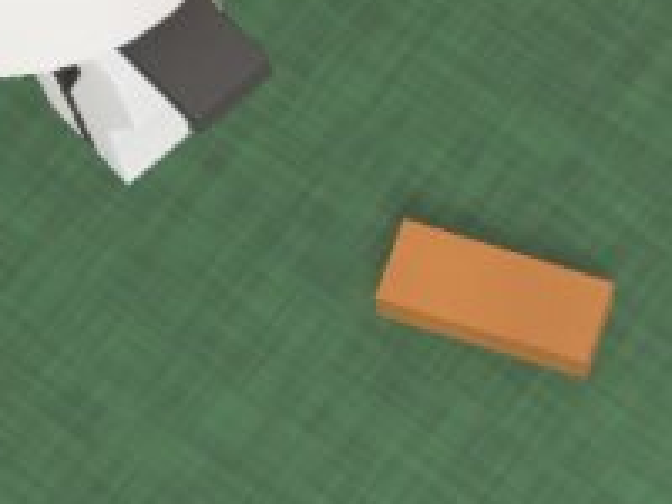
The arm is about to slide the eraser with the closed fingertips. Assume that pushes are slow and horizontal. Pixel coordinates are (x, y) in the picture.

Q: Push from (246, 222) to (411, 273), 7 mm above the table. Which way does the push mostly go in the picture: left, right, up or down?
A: right

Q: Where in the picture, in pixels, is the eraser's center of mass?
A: (495, 299)

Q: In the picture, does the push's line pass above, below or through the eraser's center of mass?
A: Through it

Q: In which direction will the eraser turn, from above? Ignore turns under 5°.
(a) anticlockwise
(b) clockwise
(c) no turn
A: c
